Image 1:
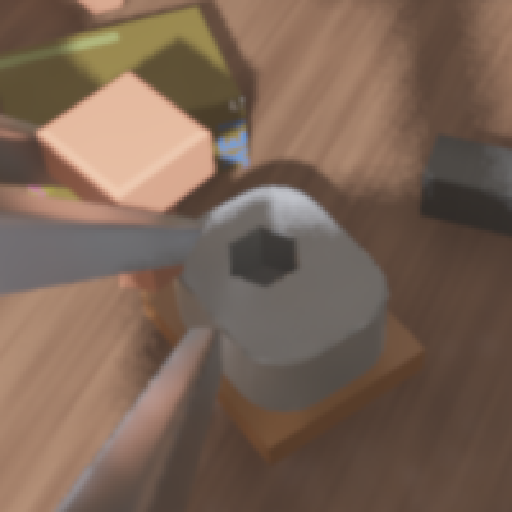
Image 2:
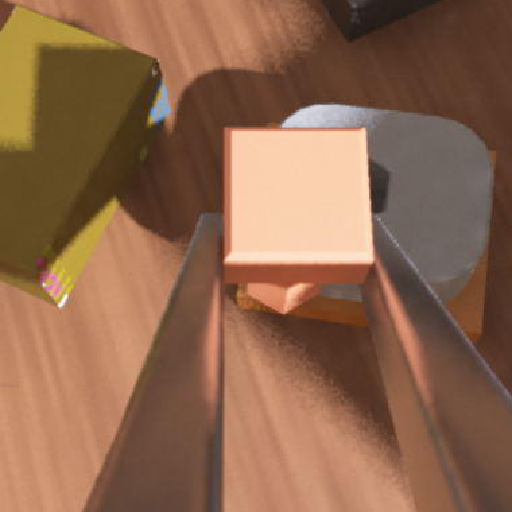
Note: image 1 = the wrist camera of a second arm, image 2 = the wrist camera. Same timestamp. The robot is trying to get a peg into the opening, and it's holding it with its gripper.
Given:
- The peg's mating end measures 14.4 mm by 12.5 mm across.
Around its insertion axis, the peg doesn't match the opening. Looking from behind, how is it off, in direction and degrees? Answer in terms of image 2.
Counter-clockwise by 10°
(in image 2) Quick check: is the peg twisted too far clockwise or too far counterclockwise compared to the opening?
counterclockwise
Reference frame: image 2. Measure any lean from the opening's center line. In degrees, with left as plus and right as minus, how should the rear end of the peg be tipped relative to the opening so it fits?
+4°
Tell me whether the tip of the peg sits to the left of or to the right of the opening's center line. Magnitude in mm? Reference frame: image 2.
11.5 mm left
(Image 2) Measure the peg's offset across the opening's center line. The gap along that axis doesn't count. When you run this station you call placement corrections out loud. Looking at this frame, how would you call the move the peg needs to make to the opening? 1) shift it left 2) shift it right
2
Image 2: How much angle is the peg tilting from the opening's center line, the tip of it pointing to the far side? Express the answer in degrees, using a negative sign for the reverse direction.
1
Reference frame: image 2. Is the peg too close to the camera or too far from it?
Too close
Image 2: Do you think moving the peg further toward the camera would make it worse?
Yes
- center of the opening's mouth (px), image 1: (263, 255)
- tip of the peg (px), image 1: (148, 263)
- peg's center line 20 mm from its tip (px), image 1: (136, 199)
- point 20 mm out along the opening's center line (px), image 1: (256, 186)
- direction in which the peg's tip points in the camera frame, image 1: [-0.06, 0.53, 0.84]
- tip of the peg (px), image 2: (282, 274)
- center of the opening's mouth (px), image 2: (351, 185)
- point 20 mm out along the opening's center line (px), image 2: (358, 136)
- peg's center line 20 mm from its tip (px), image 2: (289, 235)
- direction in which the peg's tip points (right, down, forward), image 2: [0.00, 0.36, 0.93]
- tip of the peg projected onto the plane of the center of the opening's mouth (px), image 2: (282, 278)
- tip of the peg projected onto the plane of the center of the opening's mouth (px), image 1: (150, 271)
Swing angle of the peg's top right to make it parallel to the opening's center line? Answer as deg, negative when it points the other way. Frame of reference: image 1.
-1
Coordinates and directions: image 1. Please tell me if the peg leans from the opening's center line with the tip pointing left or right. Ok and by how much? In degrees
1° left
